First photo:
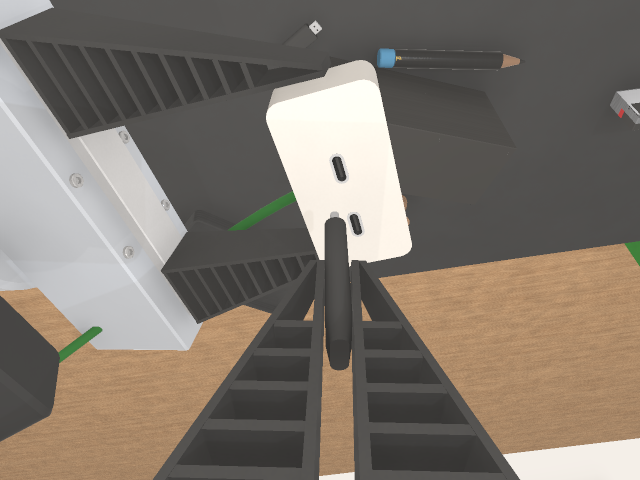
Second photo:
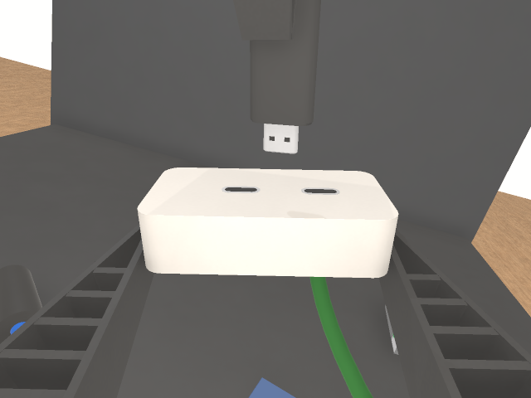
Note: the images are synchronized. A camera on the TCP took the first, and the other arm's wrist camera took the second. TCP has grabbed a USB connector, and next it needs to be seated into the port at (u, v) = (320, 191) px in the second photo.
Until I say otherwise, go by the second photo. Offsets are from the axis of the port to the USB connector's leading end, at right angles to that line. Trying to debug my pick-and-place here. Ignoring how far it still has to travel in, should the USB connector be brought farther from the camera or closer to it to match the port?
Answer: Farther
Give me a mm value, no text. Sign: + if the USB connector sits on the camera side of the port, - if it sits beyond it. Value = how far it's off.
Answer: 5.1
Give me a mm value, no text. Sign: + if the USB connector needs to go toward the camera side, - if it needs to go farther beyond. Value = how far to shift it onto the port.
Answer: -5.1
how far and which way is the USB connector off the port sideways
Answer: 10.6 mm left
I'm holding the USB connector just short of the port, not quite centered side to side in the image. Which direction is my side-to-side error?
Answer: Leftward.
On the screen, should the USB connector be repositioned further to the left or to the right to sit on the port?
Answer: It should be repositioned further to the right.
